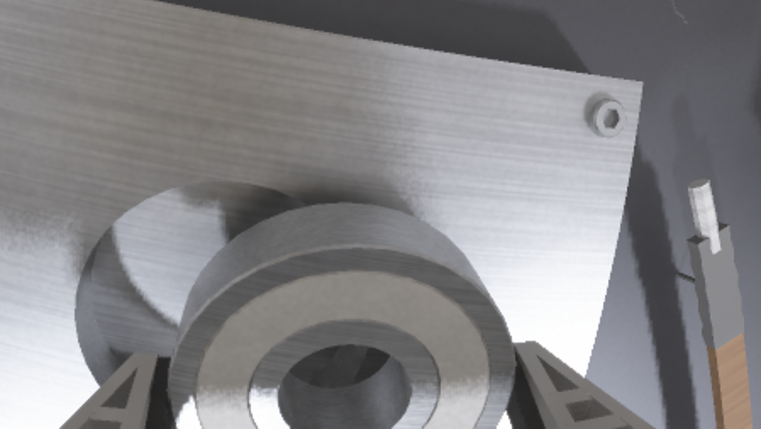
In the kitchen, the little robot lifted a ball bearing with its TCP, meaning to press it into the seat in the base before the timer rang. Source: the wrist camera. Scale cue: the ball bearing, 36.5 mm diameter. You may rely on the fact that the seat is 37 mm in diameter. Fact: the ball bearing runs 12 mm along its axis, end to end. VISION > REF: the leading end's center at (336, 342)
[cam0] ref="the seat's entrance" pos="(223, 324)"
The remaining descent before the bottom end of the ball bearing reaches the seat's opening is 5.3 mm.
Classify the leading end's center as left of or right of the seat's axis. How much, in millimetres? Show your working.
Leading end at (336, 342), seat at (223, 324)
Gap along the axis ≈ 5.3 mm
Pushed straight in, it lands at (329, 326)
Its miss has a component of 103.2 px right
Scale that way ≈ 8.13 px/mm
Offset = 103.2 / 8.13 = 12.7 mm
Answer: 12.7 mm right
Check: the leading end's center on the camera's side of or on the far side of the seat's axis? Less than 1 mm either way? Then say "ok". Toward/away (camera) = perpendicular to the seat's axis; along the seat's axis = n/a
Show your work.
Leading end at (336, 342), seat at (223, 324)
Gap along the axis ≈ 5.3 mm
Pushed straight in, it lands at (329, 326)
Its miss has a component of 23.6 px away from the camera
Scale that way ≈ 7.23 px/mm
Offset = 23.6 / 7.23 = 3.3 mm
Answer: far side
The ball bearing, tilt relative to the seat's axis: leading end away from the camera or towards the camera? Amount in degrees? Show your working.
If it were straight, the ball bearing would be seen about 24° from end-on
It's seen about 32° from end-on
Its tail end leans 32 - 24 = 8° away from the camera, so its leading end points towards the camera
Answer: 8° towards
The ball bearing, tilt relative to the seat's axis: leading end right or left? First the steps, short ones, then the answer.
Leading end at (336, 342)
10 mm back along its center line: (343, 389)
If it were straight, that would be at (351, 376)
The difference has a component of 9.8 px left
At about 9.58 px/mm, that's 9.8 / 9.58 = 1.0 mm
Its tail end leans asin(1.0 / 10) = 6° that way, so its leading end points right
Answer: right
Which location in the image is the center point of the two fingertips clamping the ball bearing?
(338, 368)
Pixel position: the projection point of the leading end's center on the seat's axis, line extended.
(223, 339)
